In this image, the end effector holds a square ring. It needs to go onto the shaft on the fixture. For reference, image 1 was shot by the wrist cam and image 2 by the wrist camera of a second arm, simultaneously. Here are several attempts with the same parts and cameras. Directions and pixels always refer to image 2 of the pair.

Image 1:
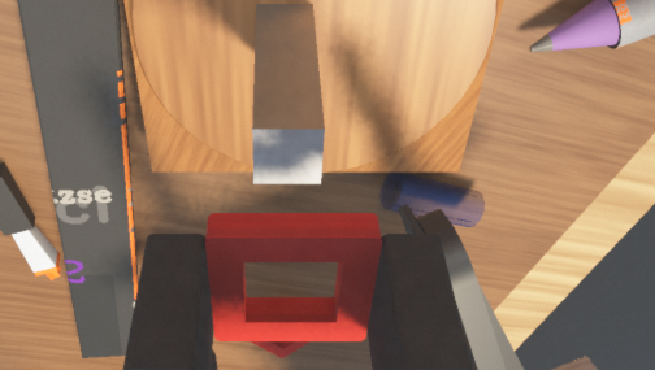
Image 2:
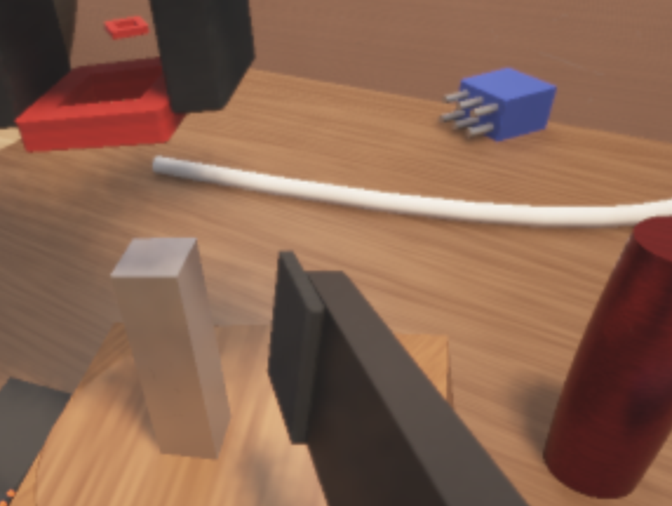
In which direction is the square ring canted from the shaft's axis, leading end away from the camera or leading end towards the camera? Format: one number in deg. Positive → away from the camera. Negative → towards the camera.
0
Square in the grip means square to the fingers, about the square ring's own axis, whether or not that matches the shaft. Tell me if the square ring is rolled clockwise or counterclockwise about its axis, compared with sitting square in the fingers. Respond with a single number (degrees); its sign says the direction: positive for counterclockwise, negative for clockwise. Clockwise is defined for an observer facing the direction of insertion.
0
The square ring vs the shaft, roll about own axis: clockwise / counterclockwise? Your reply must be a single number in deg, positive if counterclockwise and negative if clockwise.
0
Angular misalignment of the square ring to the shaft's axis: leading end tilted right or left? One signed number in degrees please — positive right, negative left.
0
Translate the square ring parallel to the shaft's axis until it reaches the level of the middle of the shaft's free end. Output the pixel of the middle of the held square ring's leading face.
x=154, y=256
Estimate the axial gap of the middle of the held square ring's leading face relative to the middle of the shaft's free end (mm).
25.1 mm

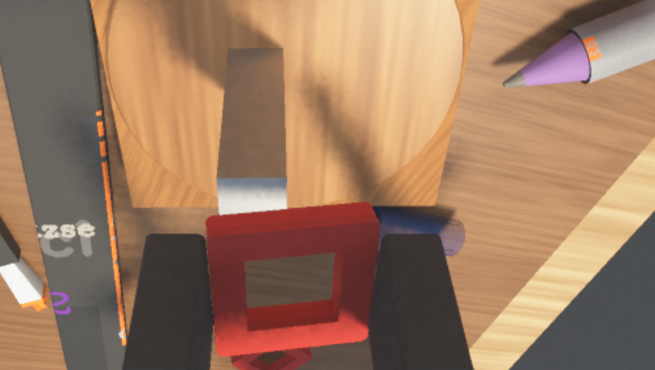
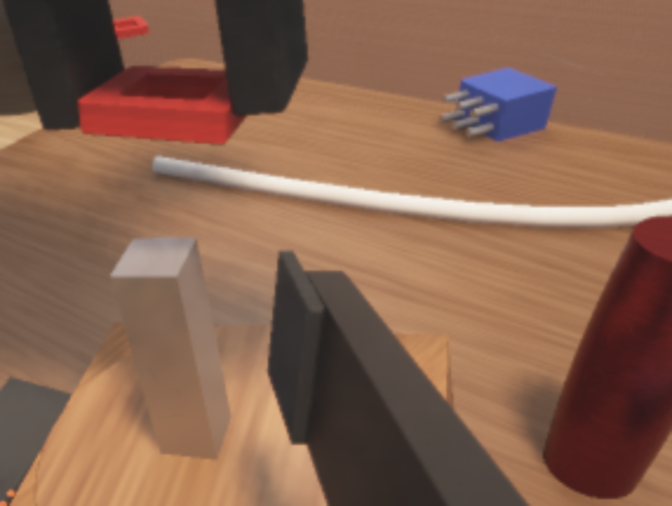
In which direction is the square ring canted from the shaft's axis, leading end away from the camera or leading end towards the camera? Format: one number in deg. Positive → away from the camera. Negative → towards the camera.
-3
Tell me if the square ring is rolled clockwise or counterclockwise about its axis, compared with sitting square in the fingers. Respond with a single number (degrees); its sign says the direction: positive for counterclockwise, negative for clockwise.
0
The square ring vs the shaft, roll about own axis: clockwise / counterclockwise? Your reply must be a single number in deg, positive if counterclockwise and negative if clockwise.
-1
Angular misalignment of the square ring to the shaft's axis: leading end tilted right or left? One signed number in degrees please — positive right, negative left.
-10
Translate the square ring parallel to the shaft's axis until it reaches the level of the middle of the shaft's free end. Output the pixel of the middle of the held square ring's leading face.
x=196, y=235
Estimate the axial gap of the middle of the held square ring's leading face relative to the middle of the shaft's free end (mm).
21.7 mm
